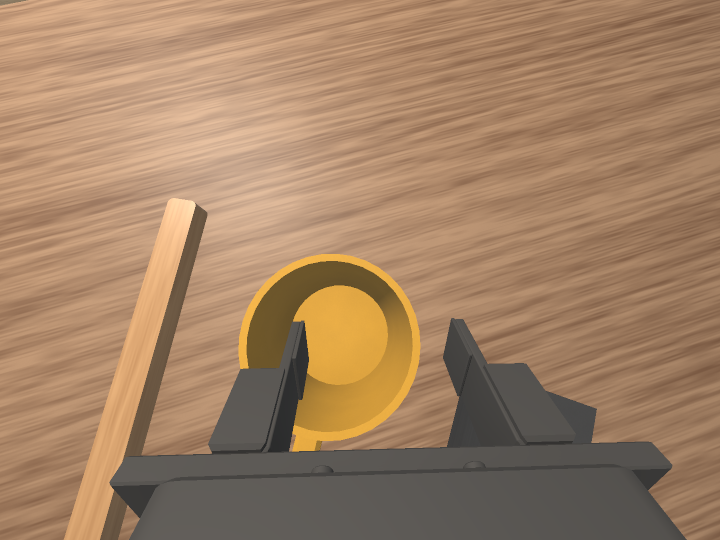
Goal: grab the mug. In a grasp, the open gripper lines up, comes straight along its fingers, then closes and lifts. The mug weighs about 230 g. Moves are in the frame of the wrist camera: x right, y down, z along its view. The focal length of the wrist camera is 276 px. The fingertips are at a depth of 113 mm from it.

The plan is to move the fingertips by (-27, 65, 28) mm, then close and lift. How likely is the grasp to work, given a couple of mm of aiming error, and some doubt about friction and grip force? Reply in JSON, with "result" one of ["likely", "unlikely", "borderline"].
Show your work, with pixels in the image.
Open fingertips: (264, 455) and (377, 452)
Their height above the table: 65 mm
Way in: clear.
The fingers overlap it by 17 mm from their tips.
Width at the pads: 13 mm
Once gripped, the pads press on it head-on.
Weight: about 230 g
Center of mass: (334, 345)
The pads can hold that.
Answer: {"result": "likely"}

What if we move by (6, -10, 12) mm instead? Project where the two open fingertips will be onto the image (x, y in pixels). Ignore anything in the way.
(324, 311) and (450, 309)

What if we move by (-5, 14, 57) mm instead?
(317, 340) and (409, 338)

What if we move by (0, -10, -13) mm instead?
(299, 323) and (458, 320)

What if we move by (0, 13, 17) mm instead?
(313, 359) and (435, 357)
